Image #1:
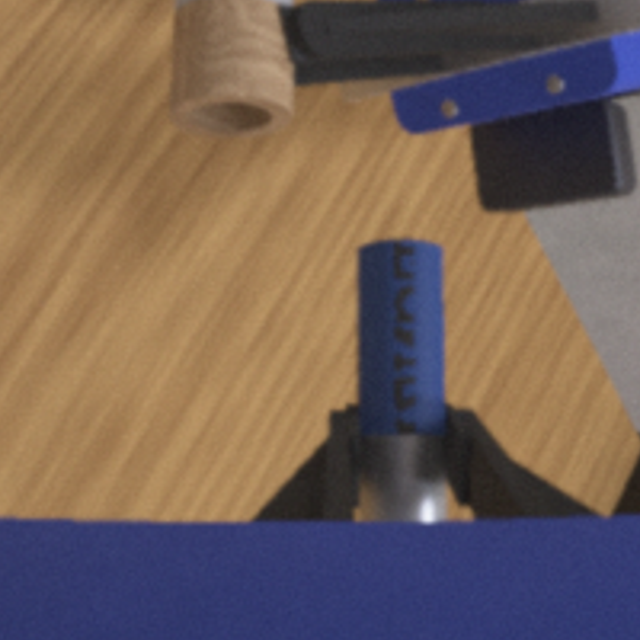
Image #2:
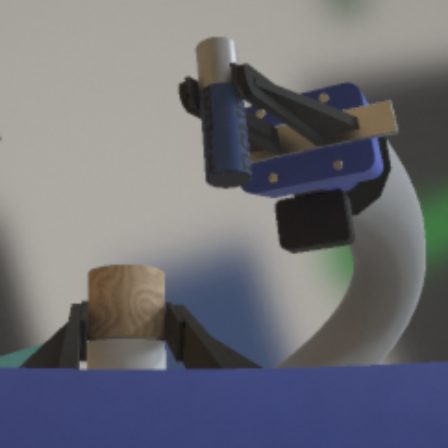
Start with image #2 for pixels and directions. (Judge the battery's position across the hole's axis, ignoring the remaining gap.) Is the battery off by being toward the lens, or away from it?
Toward the lens, 2 mm.

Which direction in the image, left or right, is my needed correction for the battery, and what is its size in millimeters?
Left, 32 mm

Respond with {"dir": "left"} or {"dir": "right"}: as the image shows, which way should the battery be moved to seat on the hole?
{"dir": "left"}
